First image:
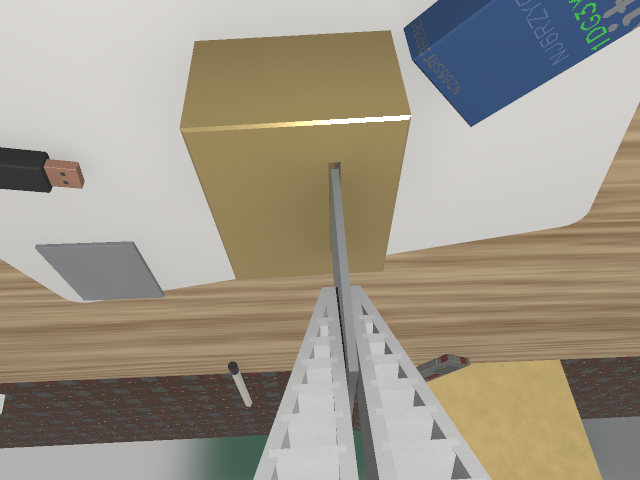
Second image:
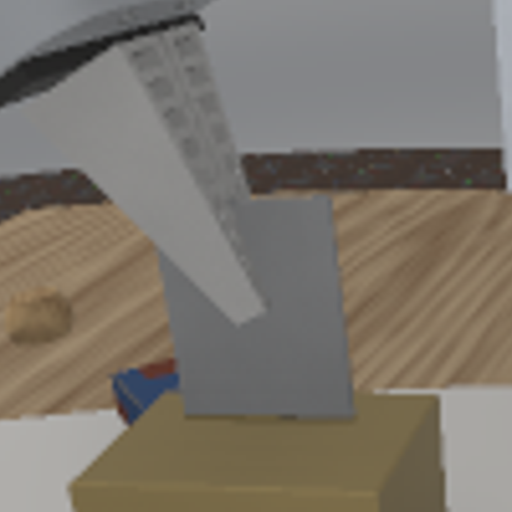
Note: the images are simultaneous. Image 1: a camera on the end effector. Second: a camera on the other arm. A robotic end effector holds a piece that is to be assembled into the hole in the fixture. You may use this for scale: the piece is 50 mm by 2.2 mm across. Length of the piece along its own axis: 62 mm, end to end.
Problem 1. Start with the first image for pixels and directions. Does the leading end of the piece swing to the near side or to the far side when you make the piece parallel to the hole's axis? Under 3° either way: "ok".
ok

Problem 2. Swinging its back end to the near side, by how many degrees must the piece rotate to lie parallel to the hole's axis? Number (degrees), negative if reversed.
0

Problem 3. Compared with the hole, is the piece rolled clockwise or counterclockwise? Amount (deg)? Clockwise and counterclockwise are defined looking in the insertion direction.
0°

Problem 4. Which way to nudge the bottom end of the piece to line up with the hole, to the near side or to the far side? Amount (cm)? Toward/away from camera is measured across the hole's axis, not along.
0.0 cm
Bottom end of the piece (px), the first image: (334, 217)
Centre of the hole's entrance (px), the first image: (334, 213)
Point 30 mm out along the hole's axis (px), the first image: (341, 290)
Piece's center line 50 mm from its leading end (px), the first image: (346, 357)
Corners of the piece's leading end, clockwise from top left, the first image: (331, 168), (338, 168), (337, 255), (331, 255)
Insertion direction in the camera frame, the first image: [-0.05, -0.83, 0.56]
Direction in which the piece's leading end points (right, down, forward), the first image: [-0.05, -0.83, 0.55]
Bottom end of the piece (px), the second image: (268, 414)
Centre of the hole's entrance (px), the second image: (267, 418)
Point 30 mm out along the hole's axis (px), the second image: (253, 318)
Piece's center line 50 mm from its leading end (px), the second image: (243, 242)
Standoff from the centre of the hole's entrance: 0.1 cm
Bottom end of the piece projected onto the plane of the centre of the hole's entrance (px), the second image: (269, 419)
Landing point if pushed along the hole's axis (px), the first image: (334, 214)
